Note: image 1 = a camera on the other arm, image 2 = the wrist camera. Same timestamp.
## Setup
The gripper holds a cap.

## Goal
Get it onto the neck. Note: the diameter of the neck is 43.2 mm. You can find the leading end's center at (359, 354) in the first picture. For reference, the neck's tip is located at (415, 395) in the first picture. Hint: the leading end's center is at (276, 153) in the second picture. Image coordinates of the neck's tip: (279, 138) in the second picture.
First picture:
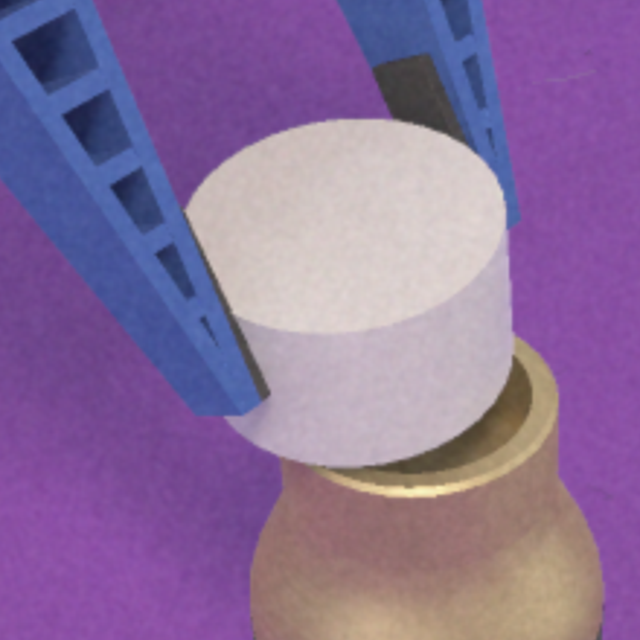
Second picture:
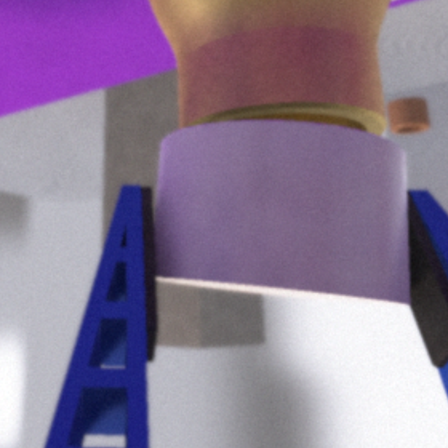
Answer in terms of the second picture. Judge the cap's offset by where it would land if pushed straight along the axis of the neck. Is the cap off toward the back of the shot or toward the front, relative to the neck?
Toward the front
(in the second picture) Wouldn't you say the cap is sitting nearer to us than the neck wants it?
Yes
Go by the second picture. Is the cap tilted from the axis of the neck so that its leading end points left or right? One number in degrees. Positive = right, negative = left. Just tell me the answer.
6
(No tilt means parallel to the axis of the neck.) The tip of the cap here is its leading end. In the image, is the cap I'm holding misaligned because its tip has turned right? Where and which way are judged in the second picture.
Yes
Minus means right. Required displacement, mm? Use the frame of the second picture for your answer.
-0.7 mm
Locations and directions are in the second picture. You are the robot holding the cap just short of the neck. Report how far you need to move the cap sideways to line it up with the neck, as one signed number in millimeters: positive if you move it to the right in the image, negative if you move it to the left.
+0.7 mm
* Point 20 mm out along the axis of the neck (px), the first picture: (410, 290)
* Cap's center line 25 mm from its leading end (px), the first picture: (342, 229)
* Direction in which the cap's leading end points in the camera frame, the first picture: [0.11, 0.69, 0.72]
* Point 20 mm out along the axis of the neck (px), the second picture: (286, 231)
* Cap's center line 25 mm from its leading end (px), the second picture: (272, 281)
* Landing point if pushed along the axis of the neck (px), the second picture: (274, 127)
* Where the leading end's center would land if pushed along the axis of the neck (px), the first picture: (361, 382)
